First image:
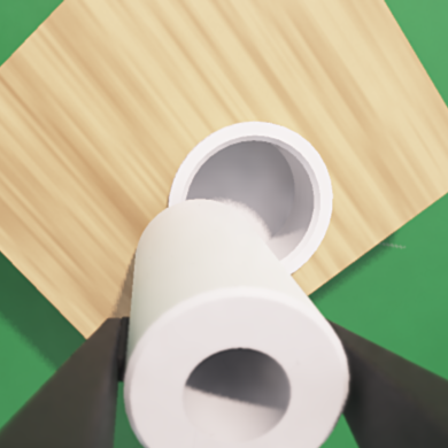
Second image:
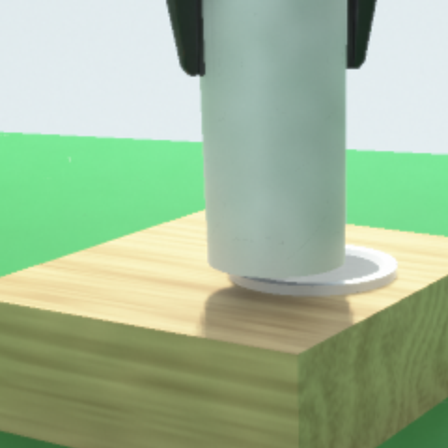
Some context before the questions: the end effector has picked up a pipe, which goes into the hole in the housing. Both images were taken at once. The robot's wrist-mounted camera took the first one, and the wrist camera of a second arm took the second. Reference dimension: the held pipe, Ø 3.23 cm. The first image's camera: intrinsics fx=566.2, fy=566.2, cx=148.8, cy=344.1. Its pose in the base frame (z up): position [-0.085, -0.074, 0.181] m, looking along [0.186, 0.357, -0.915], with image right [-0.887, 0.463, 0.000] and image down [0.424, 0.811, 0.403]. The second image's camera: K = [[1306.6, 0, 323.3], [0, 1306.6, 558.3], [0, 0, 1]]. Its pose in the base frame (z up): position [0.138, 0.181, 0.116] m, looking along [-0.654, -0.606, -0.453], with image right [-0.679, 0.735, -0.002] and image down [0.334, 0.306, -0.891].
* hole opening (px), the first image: [250, 209]
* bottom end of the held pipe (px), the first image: [197, 263]
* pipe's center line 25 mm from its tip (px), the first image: [207, 294]
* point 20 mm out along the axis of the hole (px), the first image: [264, 226]
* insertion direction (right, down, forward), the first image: [0.00, -0.40, 0.92]
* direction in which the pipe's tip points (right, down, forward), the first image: [0.00, -0.40, 0.92]
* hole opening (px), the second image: [312, 263]
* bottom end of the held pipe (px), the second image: [276, 260]
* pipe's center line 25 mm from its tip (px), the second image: [274, 149]
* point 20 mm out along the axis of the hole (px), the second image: [312, 180]
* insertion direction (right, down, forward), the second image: [0.00, 0.89, 0.45]
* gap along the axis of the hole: 5.0 mm
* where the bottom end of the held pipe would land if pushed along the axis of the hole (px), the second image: [276, 281]
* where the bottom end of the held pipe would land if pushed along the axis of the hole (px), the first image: [196, 258]
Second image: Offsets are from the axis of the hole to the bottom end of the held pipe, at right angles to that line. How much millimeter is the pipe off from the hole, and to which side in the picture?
8.6 mm to the left
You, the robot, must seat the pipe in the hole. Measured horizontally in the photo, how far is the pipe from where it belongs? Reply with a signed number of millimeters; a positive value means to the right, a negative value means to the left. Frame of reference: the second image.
-8.6 mm
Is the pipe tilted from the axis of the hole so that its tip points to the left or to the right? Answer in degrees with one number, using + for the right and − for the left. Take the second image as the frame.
0
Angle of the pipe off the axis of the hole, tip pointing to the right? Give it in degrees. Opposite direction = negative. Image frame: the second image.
0
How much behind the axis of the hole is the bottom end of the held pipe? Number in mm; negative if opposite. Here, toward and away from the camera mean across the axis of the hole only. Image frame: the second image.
-16.2
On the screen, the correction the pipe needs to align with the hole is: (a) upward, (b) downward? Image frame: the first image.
(a) upward
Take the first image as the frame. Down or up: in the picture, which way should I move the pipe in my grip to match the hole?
up
